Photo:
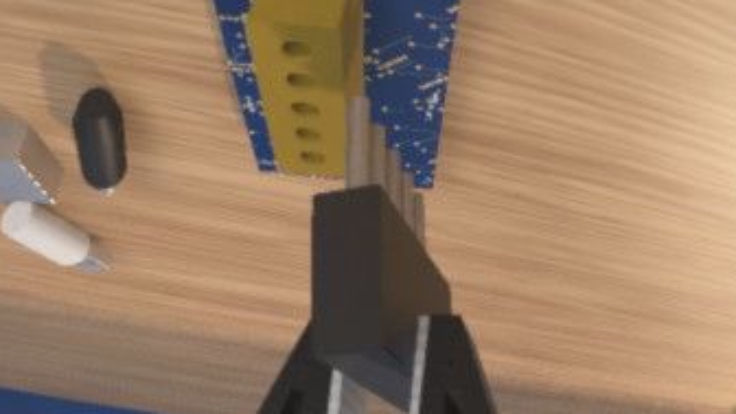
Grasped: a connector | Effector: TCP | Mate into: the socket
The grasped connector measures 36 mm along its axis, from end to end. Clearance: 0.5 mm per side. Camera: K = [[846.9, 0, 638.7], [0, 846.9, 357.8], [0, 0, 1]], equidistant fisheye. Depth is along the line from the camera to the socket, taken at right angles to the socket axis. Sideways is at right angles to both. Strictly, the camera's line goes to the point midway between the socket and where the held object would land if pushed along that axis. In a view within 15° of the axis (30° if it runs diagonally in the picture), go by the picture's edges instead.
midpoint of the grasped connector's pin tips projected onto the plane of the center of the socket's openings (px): (394, 126)
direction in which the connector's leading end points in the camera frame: [-0.12, -0.97, 0.22]
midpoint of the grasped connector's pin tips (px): (389, 154)

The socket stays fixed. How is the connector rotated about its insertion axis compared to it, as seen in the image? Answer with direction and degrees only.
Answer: counterclockwise 16 degrees
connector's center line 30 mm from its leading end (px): (394, 346)
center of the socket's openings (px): (303, 110)
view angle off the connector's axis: 62 degrees
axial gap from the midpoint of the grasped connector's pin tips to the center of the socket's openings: 4.8 mm

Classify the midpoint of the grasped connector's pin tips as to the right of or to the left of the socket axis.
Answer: right
